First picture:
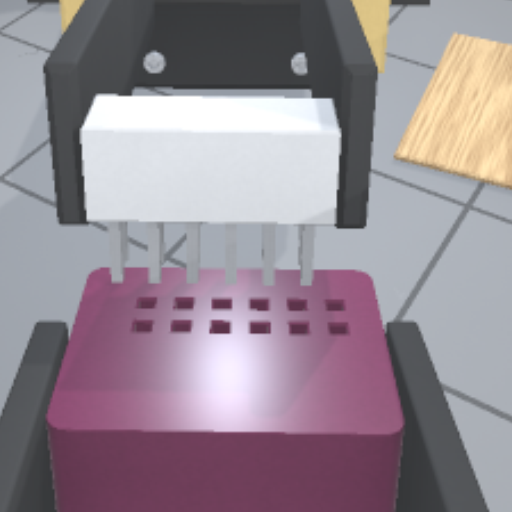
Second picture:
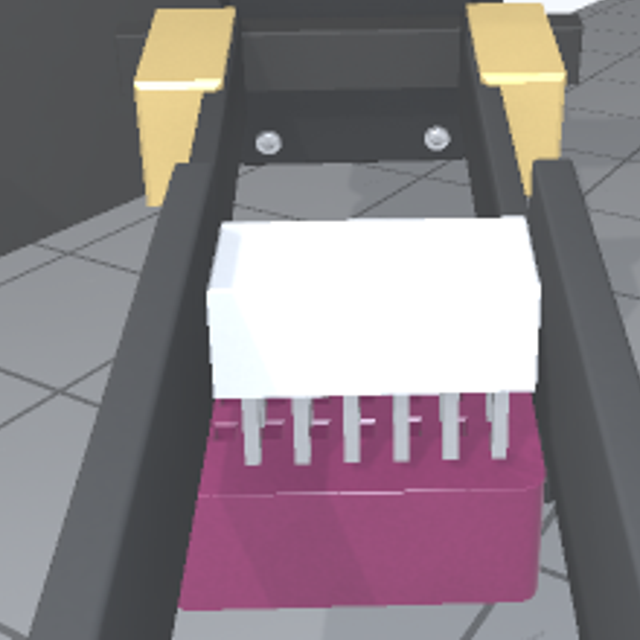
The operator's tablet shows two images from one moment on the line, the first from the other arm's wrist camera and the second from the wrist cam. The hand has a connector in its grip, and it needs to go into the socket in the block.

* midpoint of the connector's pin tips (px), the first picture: (212, 270)
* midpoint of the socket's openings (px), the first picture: (240, 315)
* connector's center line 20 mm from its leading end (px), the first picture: (212, 137)
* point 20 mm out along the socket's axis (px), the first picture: (241, 179)
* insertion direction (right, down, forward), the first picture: [0.00, 0.91, 0.42]
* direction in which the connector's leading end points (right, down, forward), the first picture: [0.00, 0.91, 0.42]
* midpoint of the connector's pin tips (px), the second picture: (376, 436)
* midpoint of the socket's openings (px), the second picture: (341, 411)
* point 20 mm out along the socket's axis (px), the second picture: (339, 262)
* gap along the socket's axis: 2.6 mm
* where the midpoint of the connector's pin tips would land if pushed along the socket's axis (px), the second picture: (376, 456)
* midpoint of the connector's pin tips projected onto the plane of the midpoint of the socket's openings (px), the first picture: (212, 286)
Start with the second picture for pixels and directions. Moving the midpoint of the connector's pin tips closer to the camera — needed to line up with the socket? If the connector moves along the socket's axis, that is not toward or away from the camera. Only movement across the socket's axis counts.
no
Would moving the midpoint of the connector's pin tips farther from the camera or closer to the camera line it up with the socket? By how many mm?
farther, 6.6 mm
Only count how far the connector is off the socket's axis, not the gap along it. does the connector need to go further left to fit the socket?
yes
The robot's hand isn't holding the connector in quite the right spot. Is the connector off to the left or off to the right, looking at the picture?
It's off to the right.
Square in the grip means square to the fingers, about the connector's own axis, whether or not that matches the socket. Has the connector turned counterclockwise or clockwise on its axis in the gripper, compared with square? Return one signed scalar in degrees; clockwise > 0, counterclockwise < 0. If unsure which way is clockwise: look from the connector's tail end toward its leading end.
0.0
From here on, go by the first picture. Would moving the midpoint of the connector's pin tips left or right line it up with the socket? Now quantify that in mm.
right, 3.8 mm
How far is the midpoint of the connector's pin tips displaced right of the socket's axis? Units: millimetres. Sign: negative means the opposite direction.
-3.8
